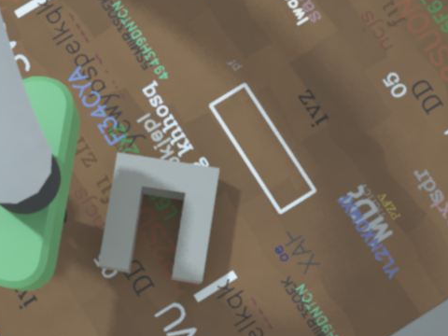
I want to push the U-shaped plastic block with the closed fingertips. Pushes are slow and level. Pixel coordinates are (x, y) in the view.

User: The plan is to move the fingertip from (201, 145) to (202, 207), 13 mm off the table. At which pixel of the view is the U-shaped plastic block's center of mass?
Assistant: (160, 213)

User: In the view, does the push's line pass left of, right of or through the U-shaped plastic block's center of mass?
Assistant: Right of it

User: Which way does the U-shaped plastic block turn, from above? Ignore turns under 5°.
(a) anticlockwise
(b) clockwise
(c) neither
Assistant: b
